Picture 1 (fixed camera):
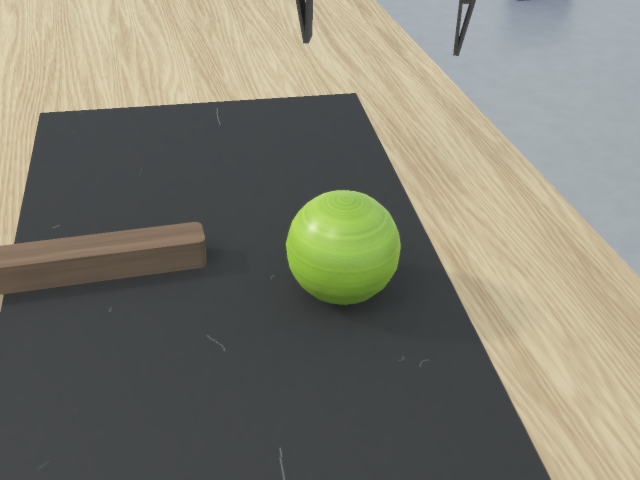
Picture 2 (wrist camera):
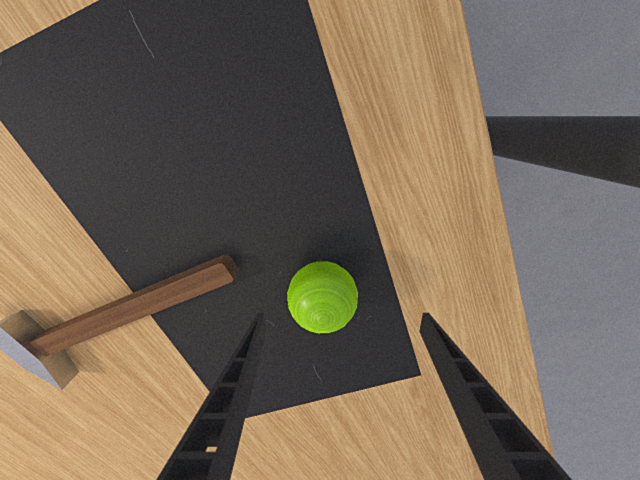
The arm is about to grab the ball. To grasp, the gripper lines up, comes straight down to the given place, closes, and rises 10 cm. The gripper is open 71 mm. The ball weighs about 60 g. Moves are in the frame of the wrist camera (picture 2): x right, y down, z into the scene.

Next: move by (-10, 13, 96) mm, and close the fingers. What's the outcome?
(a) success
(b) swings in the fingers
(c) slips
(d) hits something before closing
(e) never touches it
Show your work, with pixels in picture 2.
Open fingertips: (276, 303) and (364, 303)
Their height above the table: 36 mm
Way in: clear.
The fingers overlap it by 22 mm from their tips.
Width at the pads: 55 mm
Once gripped, the pads press on it about 10° from head-on.
Weight: about 60 g
Center of mass: (322, 296), 2 mm horizontally from the middle of where it's gripped
The pads can hold that.
Answer: a

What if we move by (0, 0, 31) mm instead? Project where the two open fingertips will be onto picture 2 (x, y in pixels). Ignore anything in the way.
(275, 306) and (401, 306)

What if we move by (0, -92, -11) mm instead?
(260, 109) and (430, 108)

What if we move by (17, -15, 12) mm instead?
(304, 286) and (446, 285)

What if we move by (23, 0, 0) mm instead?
(315, 322) and (470, 322)
